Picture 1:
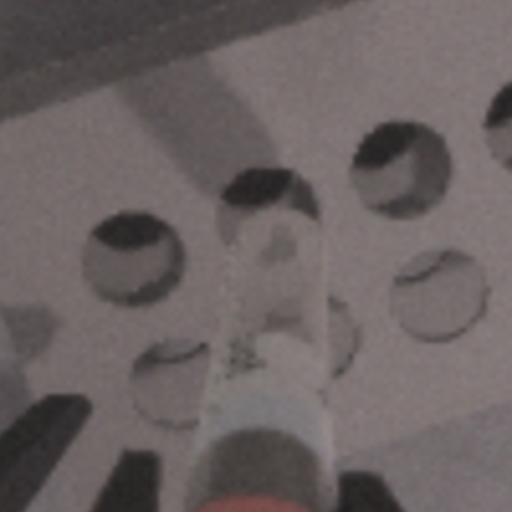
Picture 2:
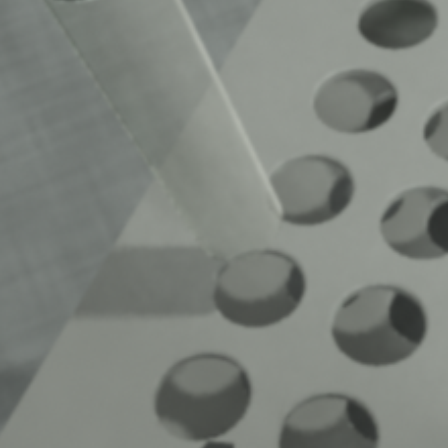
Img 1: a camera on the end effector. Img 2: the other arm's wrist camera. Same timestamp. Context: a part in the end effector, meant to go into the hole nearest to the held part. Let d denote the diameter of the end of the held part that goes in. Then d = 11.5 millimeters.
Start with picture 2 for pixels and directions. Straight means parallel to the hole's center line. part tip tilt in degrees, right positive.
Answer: 8
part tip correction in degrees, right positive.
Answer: -8
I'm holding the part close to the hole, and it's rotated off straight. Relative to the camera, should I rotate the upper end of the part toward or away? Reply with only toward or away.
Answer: away
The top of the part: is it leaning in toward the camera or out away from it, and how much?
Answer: In toward the camera, 2 degrees
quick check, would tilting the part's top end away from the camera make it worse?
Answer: no
